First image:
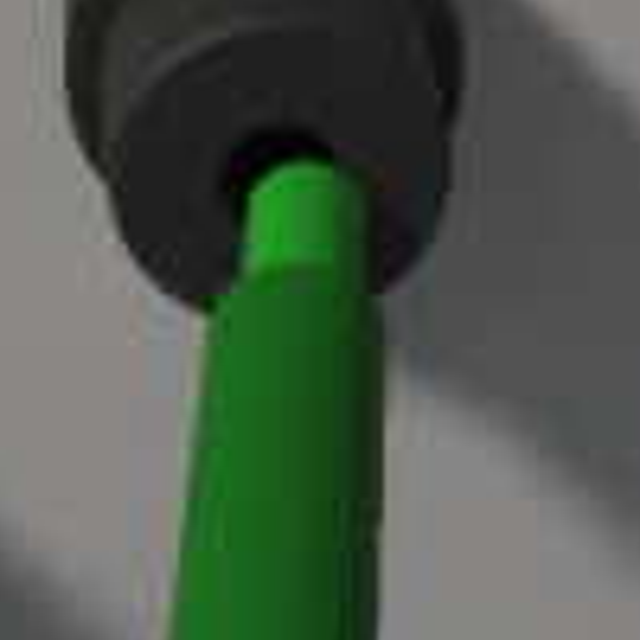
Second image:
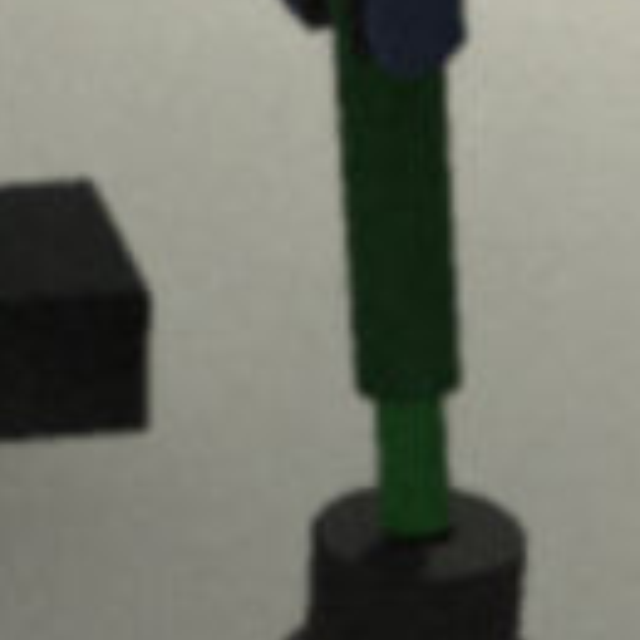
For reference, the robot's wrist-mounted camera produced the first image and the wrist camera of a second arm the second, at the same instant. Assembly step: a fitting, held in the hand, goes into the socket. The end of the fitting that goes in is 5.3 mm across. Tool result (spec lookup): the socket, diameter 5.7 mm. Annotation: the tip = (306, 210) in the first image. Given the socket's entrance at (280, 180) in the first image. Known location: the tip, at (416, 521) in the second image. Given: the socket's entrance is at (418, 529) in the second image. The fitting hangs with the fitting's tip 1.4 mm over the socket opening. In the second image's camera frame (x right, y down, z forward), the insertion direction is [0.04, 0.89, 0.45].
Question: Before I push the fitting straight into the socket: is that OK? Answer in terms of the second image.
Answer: Not yet. Tilt the fitting's rear end 6 degrees right and 4 degrees closer to the camera, pivoting on its tip. Move the fitting 1 mm farther from the camera. Then guide it straight in.
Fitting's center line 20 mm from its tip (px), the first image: (287, 458)
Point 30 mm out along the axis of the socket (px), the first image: (329, 527)
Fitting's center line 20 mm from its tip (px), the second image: (401, 271)
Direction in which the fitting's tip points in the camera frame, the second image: [0.14, 0.92, 0.37]
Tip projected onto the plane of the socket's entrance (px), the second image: (415, 537)
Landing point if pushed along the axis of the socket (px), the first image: (304, 196)

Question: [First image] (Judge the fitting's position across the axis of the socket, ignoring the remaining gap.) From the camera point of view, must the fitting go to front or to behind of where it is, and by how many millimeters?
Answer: To front, 1 mm

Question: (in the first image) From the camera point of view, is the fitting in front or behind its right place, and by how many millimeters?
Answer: Behind, 1 mm
